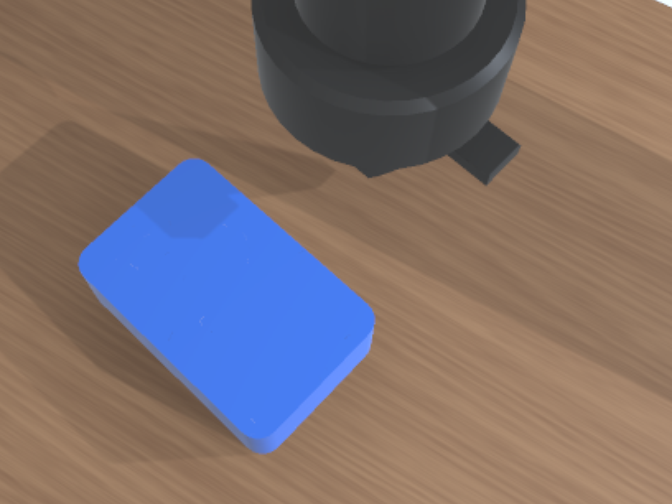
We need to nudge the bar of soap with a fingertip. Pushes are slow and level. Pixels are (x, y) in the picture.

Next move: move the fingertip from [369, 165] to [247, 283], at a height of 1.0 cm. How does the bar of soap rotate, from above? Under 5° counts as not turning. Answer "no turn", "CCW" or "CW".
no turn
